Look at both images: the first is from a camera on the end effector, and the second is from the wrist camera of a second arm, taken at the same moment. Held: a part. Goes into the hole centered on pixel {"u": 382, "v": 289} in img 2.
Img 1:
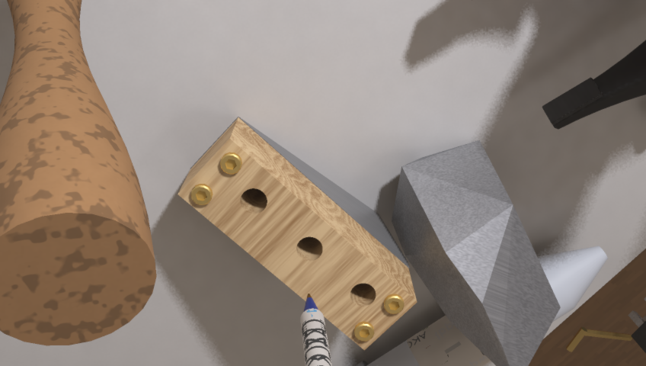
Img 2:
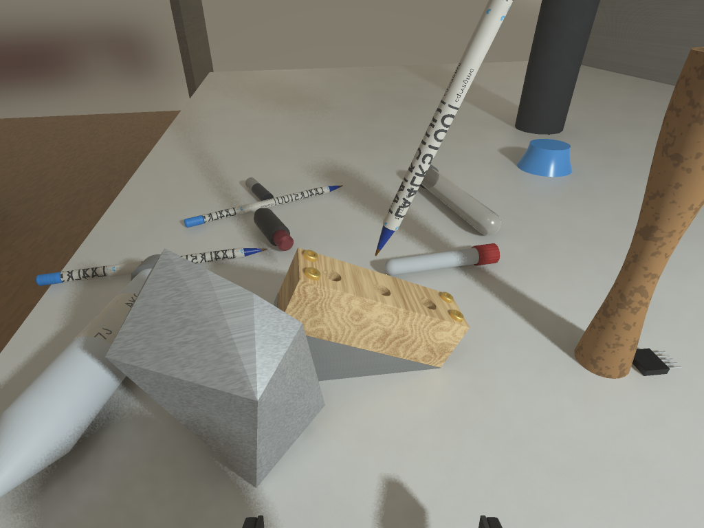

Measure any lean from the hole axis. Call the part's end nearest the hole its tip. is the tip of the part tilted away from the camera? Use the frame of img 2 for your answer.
yes
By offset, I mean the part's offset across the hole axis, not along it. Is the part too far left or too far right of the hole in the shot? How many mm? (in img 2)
Left, 10 mm
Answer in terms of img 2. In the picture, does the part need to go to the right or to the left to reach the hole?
It needs to go to the right.
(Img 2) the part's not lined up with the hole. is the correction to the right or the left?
to the right
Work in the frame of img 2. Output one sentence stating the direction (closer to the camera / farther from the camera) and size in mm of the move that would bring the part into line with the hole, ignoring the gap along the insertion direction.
Move it 4 mm closer to the camera.
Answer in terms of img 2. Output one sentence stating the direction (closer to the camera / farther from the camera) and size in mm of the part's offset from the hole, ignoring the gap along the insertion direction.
The part is 4 mm farther from the camera.
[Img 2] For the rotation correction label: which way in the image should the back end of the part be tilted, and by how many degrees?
Right, 2°
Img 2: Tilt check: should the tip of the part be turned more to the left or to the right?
left
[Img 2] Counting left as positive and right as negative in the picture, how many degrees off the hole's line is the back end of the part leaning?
2°
